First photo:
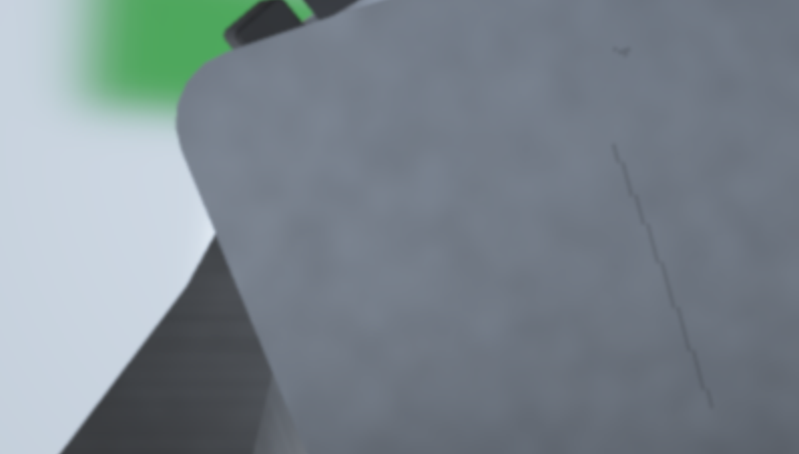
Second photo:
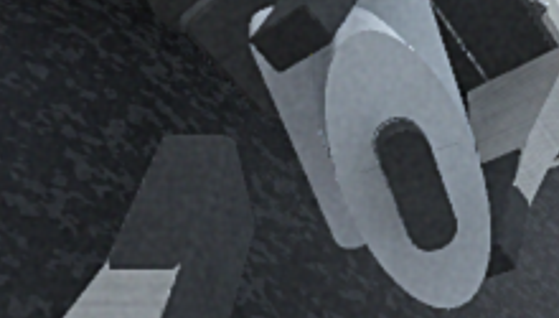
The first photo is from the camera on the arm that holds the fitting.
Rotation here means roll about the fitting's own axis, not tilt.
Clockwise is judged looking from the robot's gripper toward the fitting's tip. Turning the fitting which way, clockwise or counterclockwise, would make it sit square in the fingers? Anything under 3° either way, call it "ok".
Clockwise

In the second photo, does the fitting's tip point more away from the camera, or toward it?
Toward
